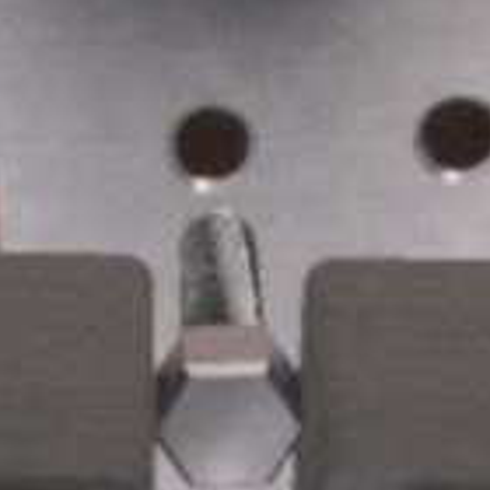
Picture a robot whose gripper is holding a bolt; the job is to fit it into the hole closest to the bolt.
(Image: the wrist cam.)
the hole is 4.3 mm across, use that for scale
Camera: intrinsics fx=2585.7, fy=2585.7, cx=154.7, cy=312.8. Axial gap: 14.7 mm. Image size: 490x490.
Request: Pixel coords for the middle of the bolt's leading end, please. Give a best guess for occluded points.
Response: (216, 243)
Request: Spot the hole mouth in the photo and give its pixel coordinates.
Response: (212, 148)
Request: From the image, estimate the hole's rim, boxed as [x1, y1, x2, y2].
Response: [173, 112, 250, 184]
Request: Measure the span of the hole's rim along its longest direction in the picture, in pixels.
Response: 78 px
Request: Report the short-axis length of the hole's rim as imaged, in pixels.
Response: 71 px
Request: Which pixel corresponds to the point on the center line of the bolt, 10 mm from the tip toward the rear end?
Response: (222, 336)
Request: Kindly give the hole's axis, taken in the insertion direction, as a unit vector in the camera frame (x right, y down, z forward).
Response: [-0.01, -0.46, 0.89]
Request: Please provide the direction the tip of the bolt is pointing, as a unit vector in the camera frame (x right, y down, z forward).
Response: [-0.01, -0.46, 0.89]
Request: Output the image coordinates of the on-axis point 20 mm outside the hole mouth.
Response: (222, 313)
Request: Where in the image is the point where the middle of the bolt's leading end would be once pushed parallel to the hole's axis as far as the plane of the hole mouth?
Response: (209, 128)
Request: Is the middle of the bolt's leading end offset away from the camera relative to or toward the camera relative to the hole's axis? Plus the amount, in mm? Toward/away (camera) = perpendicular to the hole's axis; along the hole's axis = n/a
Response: Toward, 1.2 mm
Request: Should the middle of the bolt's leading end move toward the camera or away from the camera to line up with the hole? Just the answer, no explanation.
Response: Away
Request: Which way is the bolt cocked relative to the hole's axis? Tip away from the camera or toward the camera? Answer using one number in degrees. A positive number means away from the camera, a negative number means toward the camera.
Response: 0
